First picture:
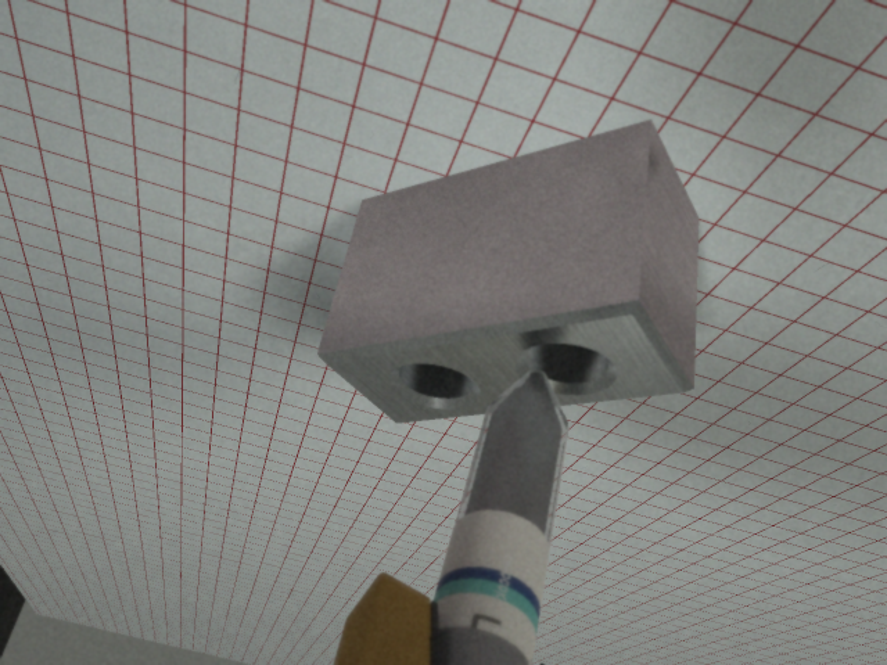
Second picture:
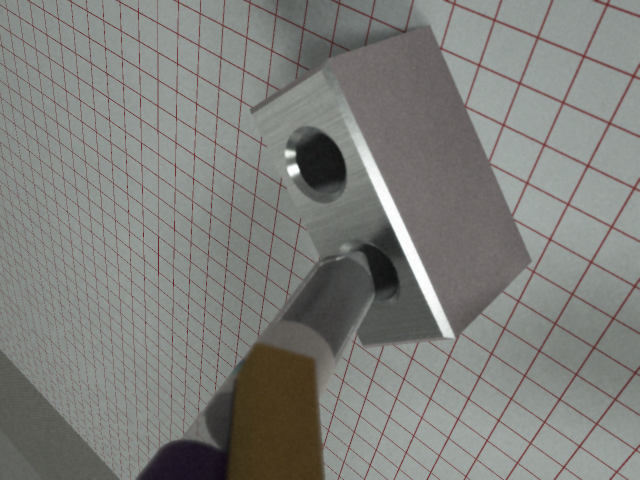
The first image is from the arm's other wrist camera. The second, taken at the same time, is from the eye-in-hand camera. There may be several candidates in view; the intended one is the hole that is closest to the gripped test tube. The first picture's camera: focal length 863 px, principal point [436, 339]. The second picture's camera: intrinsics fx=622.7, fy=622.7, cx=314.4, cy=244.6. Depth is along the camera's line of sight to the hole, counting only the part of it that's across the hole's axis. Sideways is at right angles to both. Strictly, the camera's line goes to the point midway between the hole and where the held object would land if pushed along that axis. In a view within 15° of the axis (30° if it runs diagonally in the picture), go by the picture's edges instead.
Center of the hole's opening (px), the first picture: [565, 370]
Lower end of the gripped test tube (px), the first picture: [536, 376]
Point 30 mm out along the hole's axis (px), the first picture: [550, 497]
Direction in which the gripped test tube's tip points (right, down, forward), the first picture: [0.23, -0.60, 0.77]
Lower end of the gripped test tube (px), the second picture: [359, 258]
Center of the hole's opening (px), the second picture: [367, 275]
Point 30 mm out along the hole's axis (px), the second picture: [296, 327]
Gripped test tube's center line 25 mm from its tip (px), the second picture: [329, 304]
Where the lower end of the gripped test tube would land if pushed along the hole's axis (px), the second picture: [363, 255]
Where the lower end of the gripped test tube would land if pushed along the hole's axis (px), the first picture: [537, 369]
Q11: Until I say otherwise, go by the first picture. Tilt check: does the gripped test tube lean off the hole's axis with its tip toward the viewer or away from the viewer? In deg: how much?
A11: Away, 20 degrees
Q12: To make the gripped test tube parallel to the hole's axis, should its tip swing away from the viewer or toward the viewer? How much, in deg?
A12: Toward, 20 degrees
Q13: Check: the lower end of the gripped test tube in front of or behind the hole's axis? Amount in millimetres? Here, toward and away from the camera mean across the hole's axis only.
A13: Behind, 1.1 mm
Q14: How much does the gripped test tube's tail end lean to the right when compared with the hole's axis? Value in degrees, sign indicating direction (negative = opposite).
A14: -3
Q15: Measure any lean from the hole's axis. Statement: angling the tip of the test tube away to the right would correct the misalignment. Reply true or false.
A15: false
